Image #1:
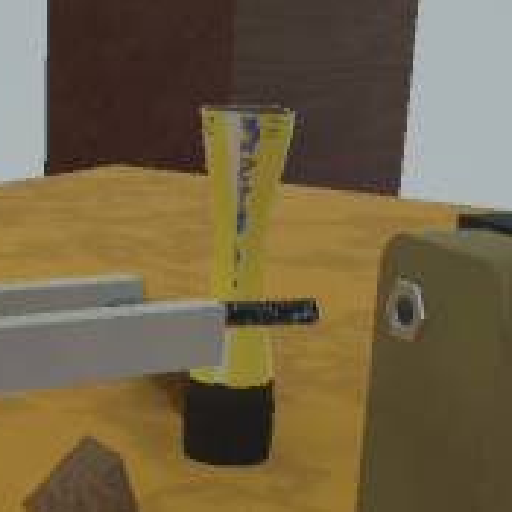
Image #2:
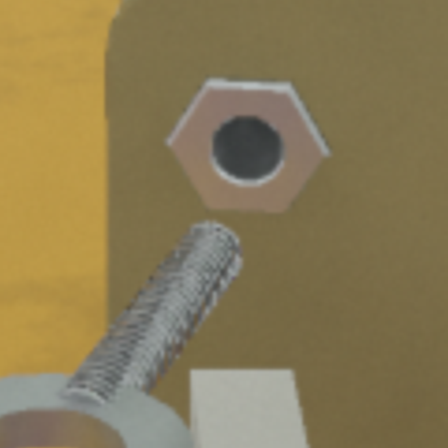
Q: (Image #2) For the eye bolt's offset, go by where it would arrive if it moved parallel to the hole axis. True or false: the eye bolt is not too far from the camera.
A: True
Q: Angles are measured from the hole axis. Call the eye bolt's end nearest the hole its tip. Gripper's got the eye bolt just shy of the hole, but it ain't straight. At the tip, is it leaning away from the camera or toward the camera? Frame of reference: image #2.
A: Toward
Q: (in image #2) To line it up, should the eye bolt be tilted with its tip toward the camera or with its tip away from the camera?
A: Tilt it 4° with its tip away from the camera.
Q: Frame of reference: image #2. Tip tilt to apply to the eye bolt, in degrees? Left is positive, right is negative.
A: +12°
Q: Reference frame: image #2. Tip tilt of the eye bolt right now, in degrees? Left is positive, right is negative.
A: -12°
